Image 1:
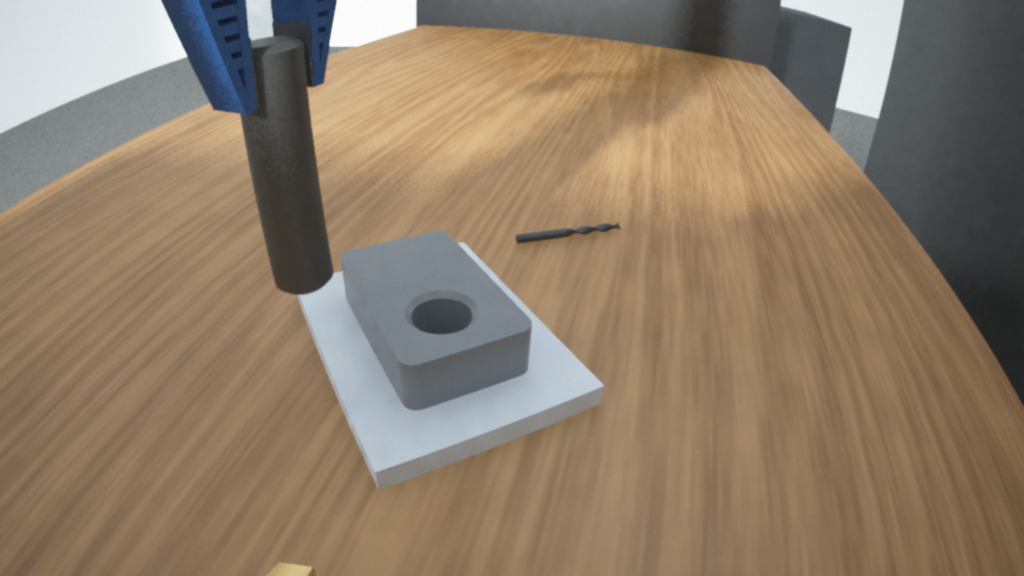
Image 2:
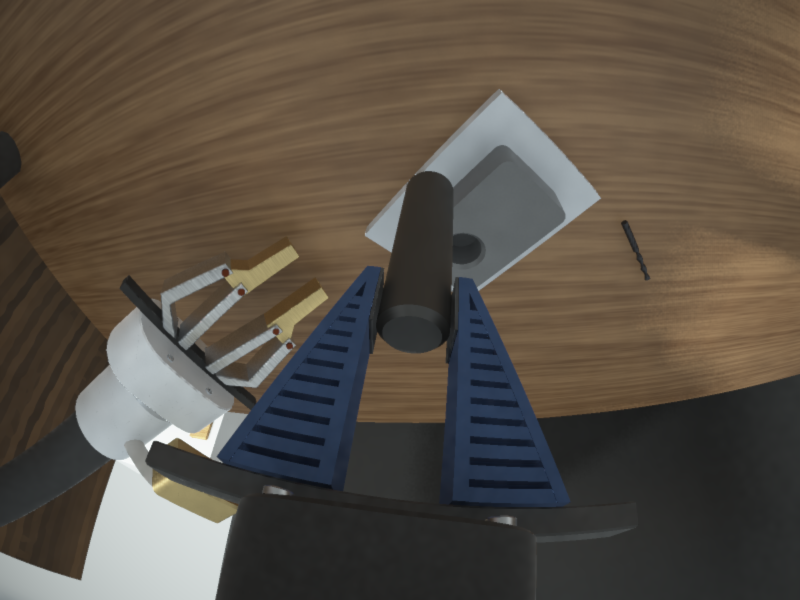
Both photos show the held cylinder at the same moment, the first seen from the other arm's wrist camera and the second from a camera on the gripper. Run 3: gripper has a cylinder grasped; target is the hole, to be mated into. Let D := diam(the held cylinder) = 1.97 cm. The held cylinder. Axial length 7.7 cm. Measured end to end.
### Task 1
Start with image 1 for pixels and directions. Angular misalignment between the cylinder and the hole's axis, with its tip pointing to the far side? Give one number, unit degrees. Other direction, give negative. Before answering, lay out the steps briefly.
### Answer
Tip at [305, 280]
50 mm back along its center line: [278, 134]
If it were straight, that would be at [283, 131]
The difference has a component of 1.6 px to the near side
At about 1.12 px/mm, that's 1.6 / 1.12 = 1.4 mm
Its tail end leans asin(1.4 / 50) = 2° that way, so its tip points to the far side
So: +2

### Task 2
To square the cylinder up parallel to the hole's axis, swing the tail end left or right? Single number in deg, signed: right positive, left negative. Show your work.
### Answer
Tip at [305, 280]
50 mm back along its center line: [278, 134]
If it were straight, that would be at [283, 131]
The difference has a component of 4.5 px left
At about 3.45 px/mm, that's 4.5 / 3.45 = 1.3 mm
Its tail end leans asin(1.3 / 50) = 1° that way, so its tip points right
So: +1
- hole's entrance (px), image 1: [441, 311]
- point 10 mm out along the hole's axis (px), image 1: [440, 285]
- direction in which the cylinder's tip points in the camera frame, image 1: [-0.03, 0.82, 0.58]
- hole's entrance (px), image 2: [462, 251]
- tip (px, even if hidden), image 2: [430, 189]
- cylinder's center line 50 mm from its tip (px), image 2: [420, 268]
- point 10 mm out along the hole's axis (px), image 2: [463, 264]
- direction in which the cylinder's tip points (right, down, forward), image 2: [0.10, -0.72, 0.69]
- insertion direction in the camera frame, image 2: [0.07, -0.72, 0.69]
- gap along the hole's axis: 10.4 mm
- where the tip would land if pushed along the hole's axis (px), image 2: [430, 178]
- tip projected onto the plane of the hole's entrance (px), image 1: [309, 306]

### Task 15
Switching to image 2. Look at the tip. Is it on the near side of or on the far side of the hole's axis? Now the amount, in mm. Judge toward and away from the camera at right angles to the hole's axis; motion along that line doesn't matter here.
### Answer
near side, 42.2 mm

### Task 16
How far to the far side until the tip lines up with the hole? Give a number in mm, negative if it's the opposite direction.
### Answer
+42.2

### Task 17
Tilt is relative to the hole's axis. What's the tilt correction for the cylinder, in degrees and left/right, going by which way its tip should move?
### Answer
2° left

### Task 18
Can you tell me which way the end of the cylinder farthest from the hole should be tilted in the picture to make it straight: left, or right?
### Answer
Right

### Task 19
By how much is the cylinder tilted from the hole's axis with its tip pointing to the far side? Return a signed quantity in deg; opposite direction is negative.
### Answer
0

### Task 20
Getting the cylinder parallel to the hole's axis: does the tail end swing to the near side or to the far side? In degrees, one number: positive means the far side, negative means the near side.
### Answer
0
